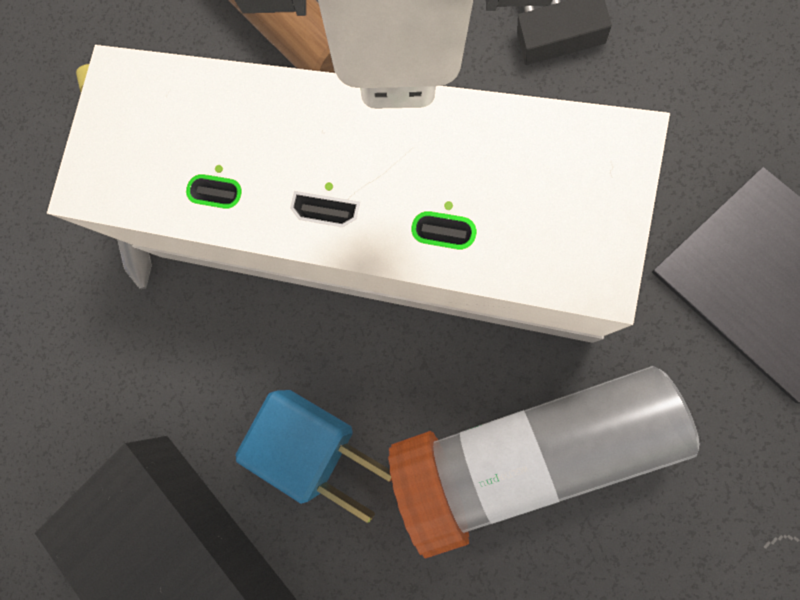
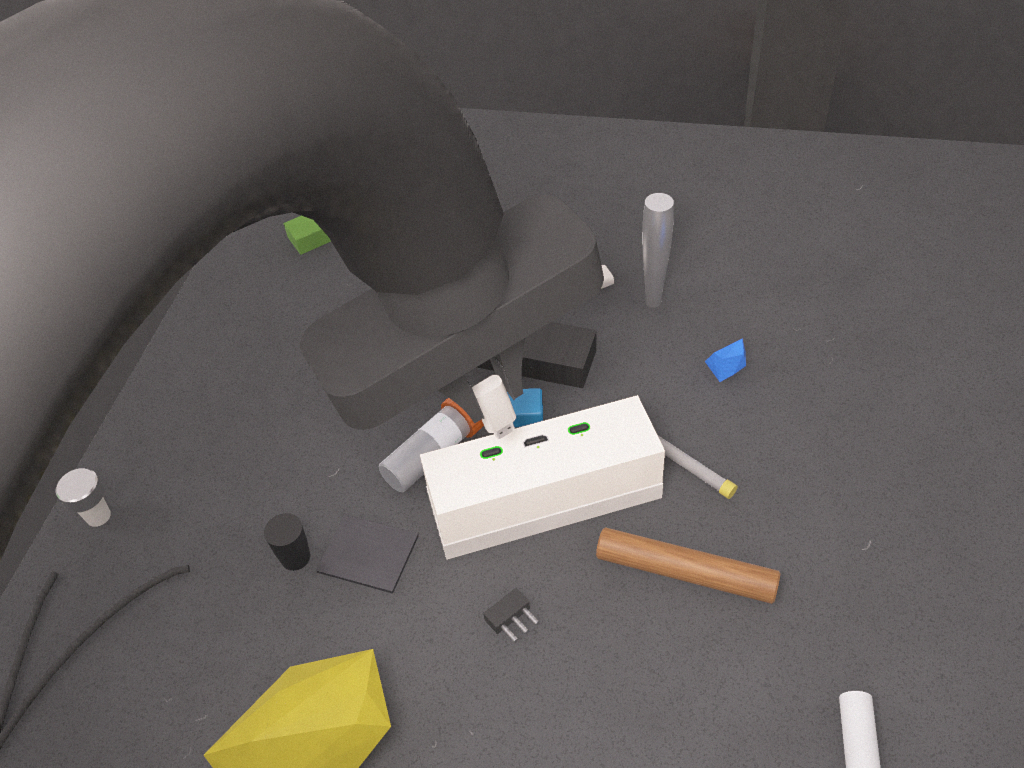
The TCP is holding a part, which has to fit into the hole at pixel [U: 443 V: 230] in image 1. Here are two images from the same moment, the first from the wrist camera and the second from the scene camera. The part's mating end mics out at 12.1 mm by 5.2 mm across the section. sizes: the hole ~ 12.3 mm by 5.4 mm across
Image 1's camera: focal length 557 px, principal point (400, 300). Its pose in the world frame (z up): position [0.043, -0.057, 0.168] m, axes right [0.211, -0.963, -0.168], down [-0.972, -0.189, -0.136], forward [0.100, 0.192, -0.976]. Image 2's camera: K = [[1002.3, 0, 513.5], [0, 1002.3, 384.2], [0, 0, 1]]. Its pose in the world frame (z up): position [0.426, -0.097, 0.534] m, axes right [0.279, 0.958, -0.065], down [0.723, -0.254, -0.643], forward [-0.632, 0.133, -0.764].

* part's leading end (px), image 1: (398, 93)
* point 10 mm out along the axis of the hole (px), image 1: (438, 217)
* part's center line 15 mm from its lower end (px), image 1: (396, 40)
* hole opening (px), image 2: (491, 452)
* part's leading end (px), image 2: (504, 432)
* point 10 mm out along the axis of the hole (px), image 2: (489, 442)
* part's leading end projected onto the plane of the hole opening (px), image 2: (508, 466)
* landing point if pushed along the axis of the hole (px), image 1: (423, 168)
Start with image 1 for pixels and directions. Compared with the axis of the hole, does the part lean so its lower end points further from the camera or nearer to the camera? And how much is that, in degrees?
further, 4 degrees
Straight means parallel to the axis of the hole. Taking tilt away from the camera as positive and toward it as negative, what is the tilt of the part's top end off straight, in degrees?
-4°
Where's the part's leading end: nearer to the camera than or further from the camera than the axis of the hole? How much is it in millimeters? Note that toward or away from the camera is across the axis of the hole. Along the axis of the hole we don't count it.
further, 14.8 mm
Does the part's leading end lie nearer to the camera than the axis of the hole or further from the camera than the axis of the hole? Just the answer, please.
further
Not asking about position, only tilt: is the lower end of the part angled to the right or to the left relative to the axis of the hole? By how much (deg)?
left, 8 degrees
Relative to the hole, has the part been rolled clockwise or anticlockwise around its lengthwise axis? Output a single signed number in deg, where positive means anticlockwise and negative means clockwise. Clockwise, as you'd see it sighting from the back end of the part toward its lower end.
14
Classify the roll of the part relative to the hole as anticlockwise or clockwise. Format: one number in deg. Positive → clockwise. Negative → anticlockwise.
-14
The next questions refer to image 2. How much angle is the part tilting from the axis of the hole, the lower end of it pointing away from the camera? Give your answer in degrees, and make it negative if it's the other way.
2
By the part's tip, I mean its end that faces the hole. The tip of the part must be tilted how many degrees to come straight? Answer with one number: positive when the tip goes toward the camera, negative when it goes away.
+2°
